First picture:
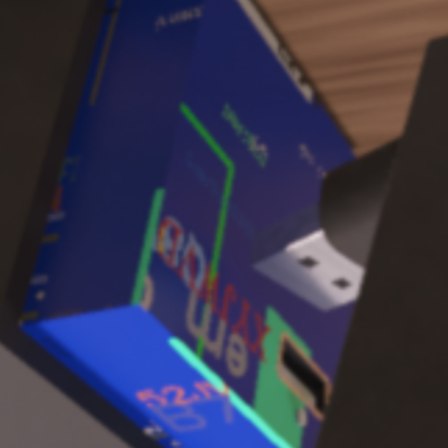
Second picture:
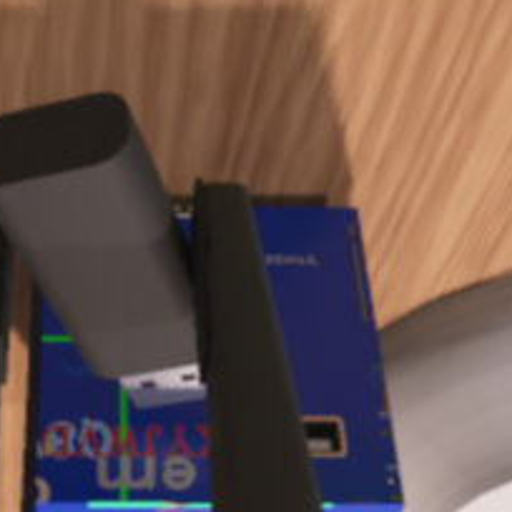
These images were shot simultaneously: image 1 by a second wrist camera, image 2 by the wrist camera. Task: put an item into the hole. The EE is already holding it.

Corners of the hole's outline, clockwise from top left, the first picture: (283, 335), (327, 383), (323, 418), (278, 371)
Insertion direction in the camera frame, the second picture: [0.00, 0.61, 0.79]
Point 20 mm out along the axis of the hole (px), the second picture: (315, 356)
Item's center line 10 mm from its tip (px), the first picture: (356, 242)
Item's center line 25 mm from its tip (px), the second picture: (123, 281)
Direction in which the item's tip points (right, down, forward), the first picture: [-0.81, 0.37, 0.46]
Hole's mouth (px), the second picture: (294, 436)
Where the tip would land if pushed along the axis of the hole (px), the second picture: (177, 406)
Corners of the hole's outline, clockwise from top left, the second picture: (246, 420), (338, 420), (342, 452), (249, 452)
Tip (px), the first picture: (289, 272)

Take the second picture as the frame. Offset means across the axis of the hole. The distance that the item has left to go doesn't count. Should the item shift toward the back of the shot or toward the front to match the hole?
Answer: Toward the front
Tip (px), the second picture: (179, 387)

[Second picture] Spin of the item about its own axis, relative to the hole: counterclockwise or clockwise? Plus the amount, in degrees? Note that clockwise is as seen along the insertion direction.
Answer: 0 degrees
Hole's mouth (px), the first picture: (304, 377)
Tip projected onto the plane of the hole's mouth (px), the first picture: (249, 280)
